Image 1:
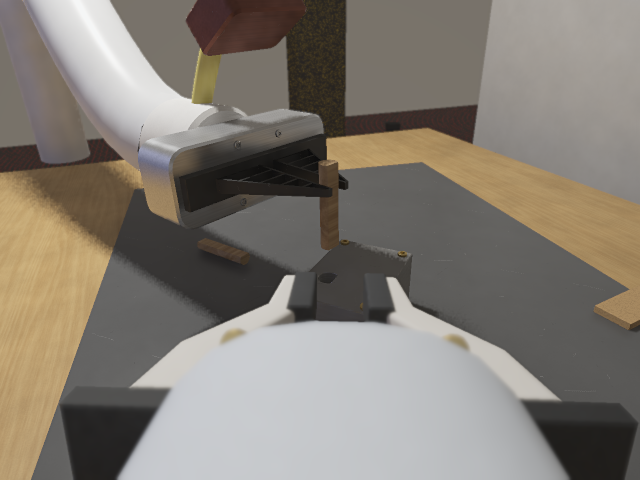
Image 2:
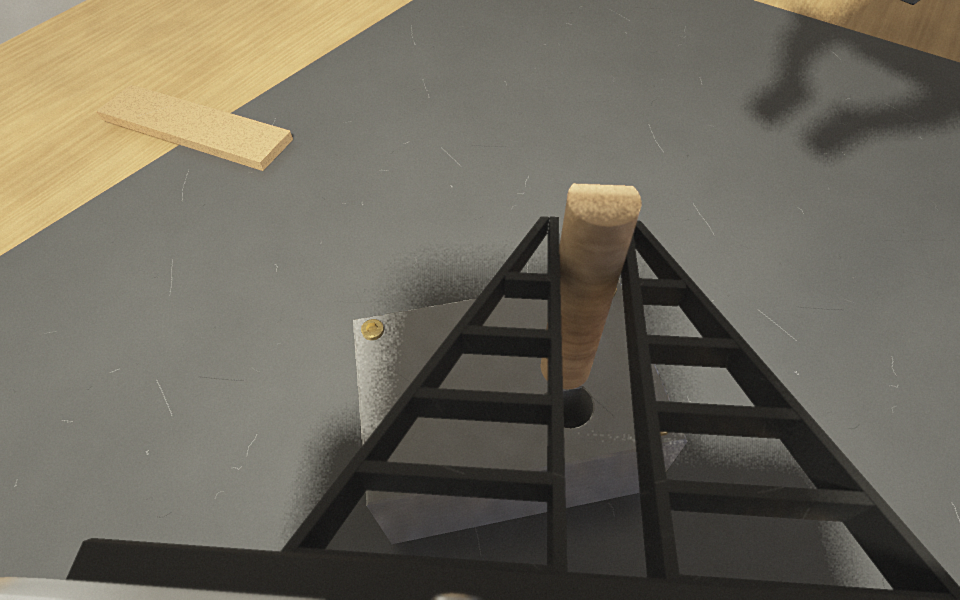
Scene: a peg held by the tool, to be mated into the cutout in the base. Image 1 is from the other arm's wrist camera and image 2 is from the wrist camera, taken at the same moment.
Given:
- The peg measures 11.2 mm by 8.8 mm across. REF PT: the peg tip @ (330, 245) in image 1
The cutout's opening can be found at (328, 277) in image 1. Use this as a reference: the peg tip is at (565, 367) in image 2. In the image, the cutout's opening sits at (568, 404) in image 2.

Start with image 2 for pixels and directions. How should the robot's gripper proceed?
Roll the peg 15° counterclockwise, as seen from its top. Move the peg 2.5 mm right and 1.3 mm farther from the camera. Then push it straight in.
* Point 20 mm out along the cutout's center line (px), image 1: (328, 249)
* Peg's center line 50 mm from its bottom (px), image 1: (328, 166)
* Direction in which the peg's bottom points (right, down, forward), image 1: [0.03, 0.89, 0.46]
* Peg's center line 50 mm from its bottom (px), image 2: (601, 209)
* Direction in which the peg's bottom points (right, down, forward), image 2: [0.01, 0.58, 0.81]
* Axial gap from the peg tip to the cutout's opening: 20.8 mm
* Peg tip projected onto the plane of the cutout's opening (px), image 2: (557, 406)
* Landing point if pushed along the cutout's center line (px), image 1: (330, 275)
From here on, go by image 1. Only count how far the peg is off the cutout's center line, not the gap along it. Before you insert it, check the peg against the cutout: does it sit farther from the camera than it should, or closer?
Farther
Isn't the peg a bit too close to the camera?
No
